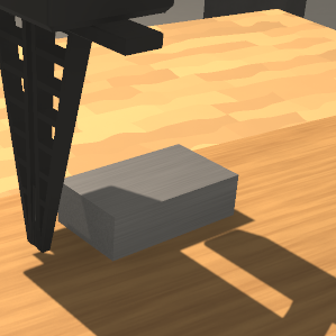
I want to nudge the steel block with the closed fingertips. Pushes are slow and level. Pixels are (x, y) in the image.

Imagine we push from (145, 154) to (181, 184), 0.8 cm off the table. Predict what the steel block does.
It slides, and turns clockwise by about 25° (seen from above).
